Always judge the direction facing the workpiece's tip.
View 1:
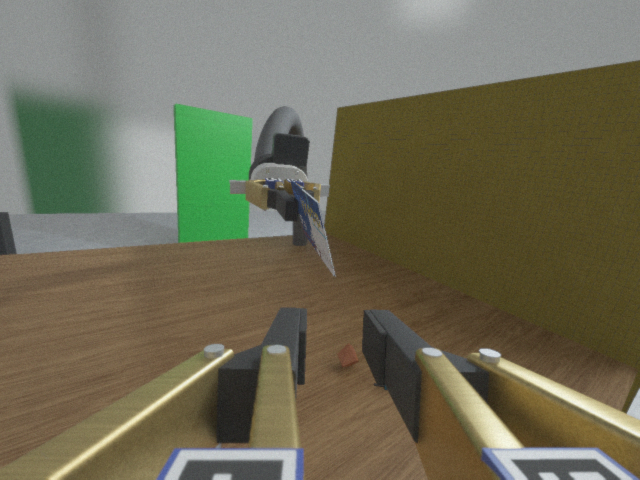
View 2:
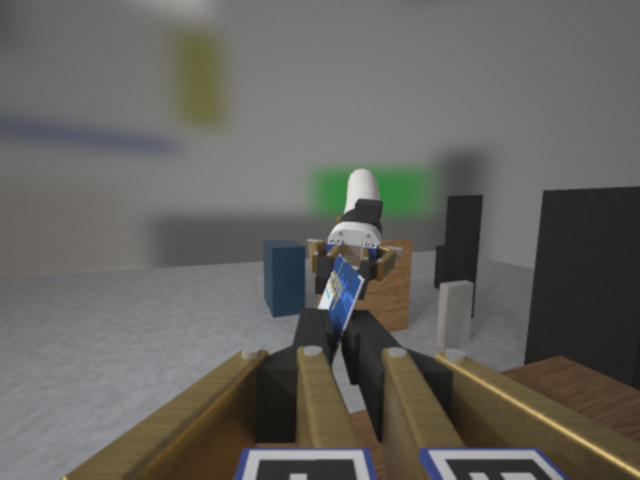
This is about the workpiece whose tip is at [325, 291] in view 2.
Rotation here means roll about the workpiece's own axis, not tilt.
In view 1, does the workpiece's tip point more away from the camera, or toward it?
toward
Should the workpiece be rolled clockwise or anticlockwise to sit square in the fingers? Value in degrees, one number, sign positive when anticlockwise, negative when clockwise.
-18
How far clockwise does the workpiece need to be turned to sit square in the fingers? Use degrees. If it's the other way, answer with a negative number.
18
